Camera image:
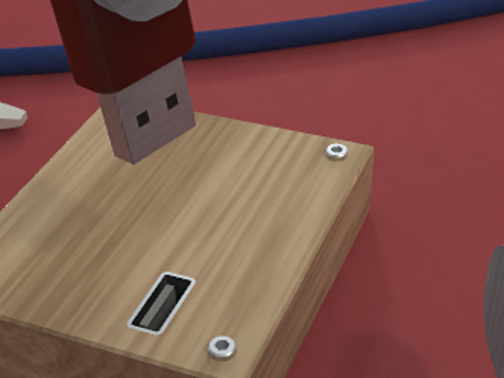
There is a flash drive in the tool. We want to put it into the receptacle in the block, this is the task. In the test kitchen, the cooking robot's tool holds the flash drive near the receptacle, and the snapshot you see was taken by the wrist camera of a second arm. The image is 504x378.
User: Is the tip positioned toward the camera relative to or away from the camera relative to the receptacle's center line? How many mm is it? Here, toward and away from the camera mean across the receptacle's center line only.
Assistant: 6 mm away

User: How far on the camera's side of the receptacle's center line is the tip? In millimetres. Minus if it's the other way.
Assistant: -6

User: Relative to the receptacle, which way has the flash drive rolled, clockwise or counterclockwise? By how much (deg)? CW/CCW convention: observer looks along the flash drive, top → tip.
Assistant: 23.0° clockwise

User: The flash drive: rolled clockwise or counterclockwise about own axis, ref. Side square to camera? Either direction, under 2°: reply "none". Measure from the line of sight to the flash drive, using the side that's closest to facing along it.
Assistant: counterclockwise

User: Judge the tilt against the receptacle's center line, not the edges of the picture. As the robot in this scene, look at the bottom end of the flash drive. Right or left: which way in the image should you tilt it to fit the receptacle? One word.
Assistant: left

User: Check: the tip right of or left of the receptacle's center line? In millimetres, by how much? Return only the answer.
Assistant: 2 mm right

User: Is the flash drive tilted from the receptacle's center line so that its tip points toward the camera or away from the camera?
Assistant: toward

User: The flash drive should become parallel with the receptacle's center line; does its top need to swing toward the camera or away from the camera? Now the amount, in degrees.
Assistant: 3.3° toward

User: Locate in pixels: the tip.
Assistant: [156, 141]

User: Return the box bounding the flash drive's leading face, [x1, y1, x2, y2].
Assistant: [113, 117, 197, 166]

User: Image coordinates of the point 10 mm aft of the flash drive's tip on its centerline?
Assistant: [140, 77]

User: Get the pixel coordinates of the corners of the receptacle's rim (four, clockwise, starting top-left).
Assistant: [165, 274], [192, 281], [158, 332], [130, 324]

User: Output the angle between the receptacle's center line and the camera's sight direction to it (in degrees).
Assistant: 47.2

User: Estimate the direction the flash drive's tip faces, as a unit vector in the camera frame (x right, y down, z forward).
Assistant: [0.17, 0.76, 0.63]

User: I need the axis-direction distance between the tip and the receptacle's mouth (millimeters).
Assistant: 25

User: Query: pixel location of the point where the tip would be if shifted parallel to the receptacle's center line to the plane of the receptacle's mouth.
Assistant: [170, 274]

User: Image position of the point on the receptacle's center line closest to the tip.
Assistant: [145, 168]

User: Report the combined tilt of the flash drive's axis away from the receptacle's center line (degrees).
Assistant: 7.6
